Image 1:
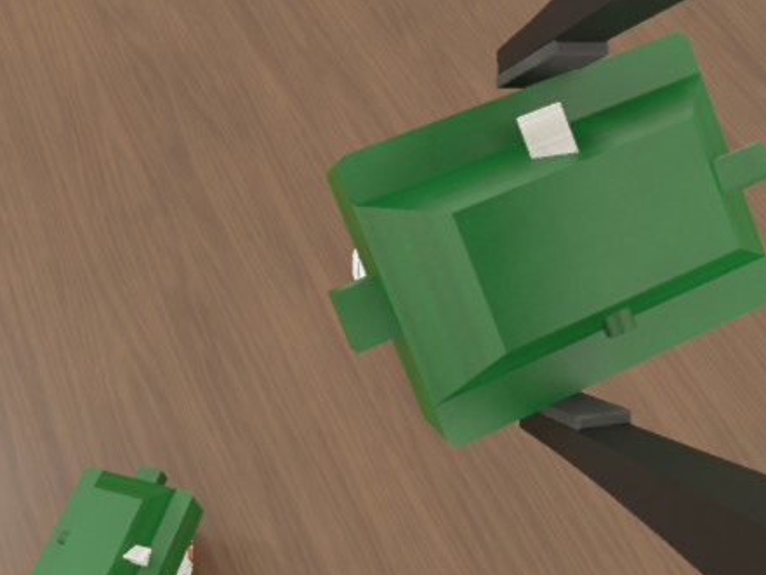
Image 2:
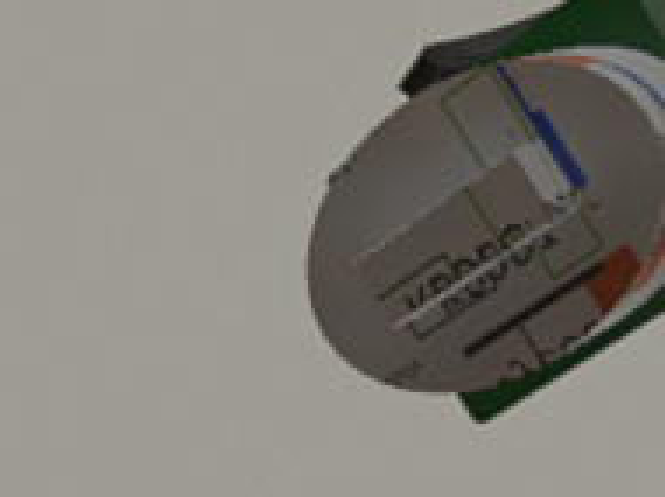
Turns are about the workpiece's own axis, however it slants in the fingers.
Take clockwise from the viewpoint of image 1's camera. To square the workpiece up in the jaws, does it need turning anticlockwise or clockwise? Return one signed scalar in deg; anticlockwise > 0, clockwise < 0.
-18.4
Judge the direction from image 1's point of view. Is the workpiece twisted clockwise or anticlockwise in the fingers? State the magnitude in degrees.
18.4° anticlockwise
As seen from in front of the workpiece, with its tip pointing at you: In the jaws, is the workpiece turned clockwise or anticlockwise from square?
Clockwise
